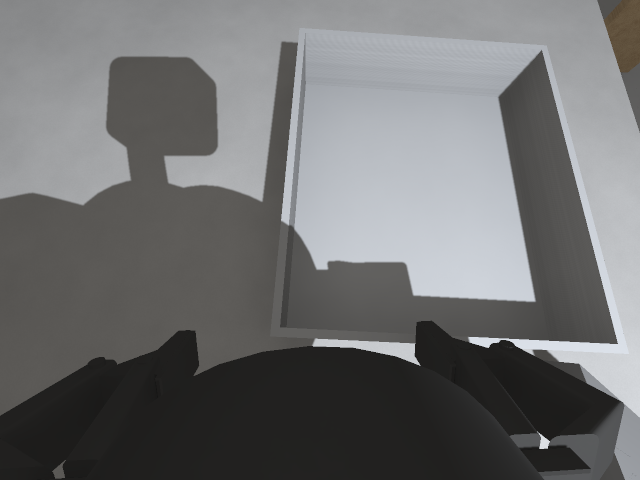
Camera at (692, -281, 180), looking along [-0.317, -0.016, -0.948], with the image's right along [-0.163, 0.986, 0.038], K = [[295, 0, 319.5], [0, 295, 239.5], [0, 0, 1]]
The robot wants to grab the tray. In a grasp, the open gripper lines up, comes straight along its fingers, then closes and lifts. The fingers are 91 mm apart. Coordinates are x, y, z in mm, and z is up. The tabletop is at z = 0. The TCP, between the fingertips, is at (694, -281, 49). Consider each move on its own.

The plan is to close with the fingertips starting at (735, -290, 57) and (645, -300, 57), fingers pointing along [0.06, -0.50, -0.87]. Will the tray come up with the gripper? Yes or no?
No

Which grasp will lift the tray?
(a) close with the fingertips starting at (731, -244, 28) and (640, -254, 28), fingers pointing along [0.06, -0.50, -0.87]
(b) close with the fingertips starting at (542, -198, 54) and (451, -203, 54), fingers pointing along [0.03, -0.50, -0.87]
(a)

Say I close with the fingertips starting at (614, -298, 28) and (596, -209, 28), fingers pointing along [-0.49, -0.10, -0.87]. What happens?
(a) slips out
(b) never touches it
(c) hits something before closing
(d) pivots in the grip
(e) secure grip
c
